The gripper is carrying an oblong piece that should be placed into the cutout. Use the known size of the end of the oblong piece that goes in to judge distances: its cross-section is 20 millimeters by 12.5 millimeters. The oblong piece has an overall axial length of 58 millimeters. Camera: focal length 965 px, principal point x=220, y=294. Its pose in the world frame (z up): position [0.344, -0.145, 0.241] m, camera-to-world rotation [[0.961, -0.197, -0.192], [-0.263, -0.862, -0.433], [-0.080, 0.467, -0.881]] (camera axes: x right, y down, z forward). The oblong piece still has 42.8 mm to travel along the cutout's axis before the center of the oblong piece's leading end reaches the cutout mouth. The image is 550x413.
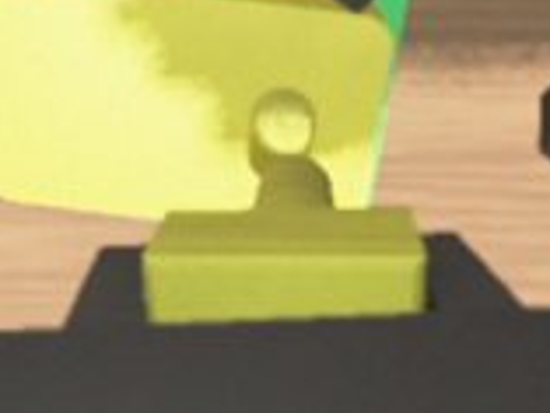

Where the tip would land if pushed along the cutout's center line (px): x=297, y=129
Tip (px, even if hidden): x=295, y=215
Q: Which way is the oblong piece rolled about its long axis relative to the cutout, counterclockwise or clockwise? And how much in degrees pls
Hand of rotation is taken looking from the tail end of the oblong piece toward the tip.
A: 8° counterclockwise
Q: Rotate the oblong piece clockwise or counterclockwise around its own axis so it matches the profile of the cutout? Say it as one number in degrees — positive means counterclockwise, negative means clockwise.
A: -8
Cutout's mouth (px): x=280, y=137
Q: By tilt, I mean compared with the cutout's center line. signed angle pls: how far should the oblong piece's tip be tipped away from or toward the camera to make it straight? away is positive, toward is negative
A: -6°
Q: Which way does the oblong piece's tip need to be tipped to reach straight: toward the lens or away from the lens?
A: Toward the lens, by 6°.
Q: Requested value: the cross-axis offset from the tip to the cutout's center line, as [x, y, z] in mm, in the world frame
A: [-3.7, -0.7, 0.0]
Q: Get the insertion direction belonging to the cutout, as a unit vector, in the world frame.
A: [0.00, 0.00, -1.00]
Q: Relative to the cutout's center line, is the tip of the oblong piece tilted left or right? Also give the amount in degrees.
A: 1° right
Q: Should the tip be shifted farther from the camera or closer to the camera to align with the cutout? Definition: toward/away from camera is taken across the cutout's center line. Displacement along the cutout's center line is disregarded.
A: Farther
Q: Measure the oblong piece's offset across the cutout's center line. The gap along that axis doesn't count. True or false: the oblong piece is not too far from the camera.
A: True
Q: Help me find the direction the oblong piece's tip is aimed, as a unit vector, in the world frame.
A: [-0.01, -0.10, -1.00]
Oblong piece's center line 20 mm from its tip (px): x=292, y=258
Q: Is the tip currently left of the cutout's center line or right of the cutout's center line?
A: Right
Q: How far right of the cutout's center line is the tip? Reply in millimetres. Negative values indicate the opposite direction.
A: 3.4
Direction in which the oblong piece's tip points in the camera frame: [0.09, -0.38, 0.92]
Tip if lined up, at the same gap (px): x=273, y=223
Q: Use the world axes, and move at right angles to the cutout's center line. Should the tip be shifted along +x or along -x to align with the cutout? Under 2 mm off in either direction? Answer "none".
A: -x
